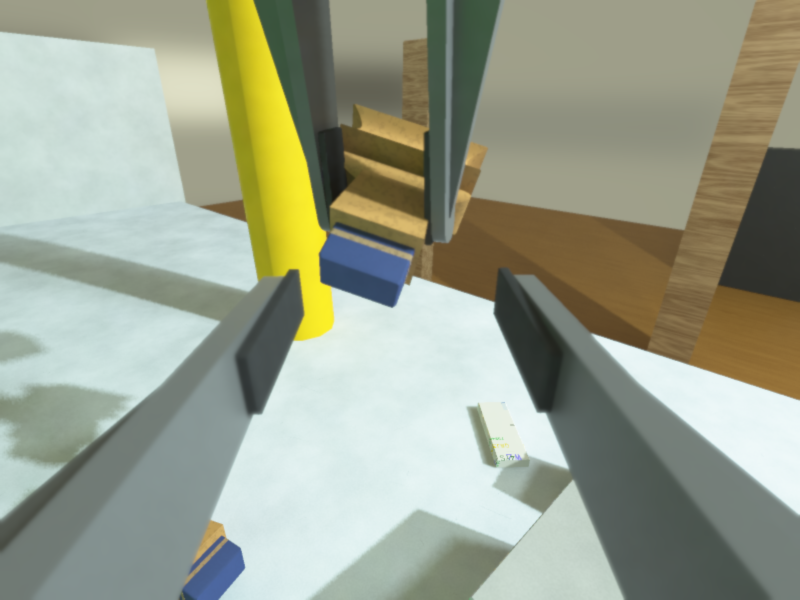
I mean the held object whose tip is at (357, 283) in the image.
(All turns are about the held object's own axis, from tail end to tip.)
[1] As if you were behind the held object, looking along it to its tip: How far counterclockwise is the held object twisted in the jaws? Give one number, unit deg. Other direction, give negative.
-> +20

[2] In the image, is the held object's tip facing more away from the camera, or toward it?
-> toward
